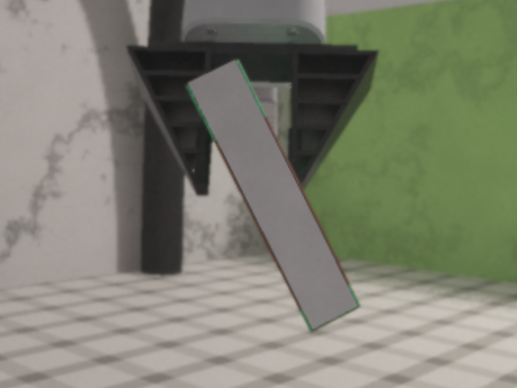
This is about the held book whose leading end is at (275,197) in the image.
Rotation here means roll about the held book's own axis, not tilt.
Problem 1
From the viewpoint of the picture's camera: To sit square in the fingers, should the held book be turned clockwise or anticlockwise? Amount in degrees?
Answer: 28 degrees clockwise
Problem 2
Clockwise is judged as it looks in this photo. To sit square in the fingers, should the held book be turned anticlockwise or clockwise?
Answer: Clockwise
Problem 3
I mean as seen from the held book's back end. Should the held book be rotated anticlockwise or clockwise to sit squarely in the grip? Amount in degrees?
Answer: 28 degrees anticlockwise
